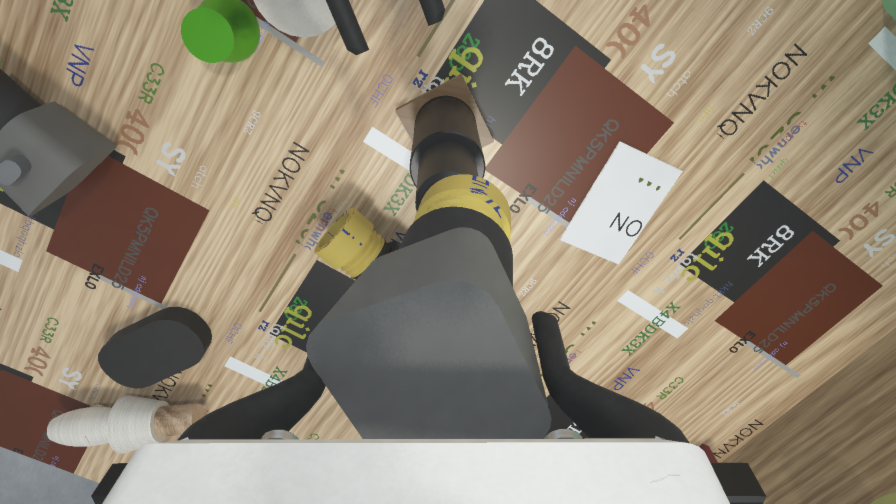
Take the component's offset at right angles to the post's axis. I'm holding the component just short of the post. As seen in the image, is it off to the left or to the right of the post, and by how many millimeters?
To the right, 4.4 mm
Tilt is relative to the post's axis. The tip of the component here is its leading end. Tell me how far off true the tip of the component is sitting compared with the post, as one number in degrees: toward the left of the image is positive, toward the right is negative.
-7°
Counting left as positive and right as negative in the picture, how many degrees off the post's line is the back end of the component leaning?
7°
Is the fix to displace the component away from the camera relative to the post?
No
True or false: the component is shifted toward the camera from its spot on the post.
False
